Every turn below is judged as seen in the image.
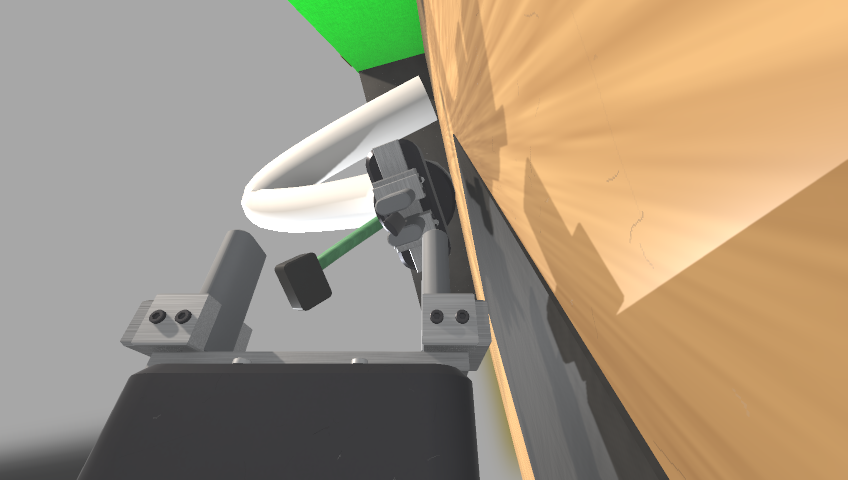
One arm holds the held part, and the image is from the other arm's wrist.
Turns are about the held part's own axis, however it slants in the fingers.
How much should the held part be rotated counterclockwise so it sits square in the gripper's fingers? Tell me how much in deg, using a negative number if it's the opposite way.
-21.7
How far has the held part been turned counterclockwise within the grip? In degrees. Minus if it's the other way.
21.7
